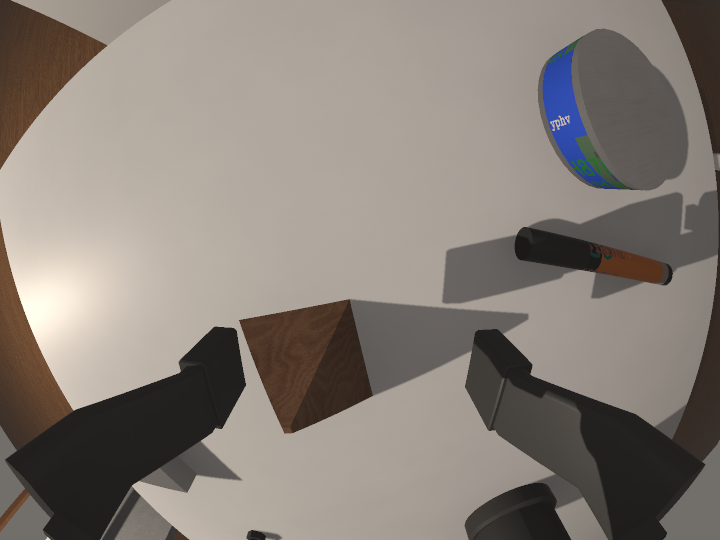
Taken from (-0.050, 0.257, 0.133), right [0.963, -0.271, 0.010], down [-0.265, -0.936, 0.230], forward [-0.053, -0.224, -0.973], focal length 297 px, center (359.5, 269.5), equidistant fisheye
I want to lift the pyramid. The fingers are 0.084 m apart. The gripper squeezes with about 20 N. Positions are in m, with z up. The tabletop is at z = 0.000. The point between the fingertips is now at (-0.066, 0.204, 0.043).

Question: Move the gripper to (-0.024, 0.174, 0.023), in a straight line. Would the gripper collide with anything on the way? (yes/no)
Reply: yes

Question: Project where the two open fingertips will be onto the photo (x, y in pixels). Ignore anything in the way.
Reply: (370, 372) and (537, 361)

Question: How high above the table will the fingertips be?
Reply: 0.023 m

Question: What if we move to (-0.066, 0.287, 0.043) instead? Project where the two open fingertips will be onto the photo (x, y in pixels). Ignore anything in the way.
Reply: (169, 139) and (418, 124)

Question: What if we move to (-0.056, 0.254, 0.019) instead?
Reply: (240, 214) and (451, 216)

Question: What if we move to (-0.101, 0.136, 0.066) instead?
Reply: (232, 512) and (418, 523)
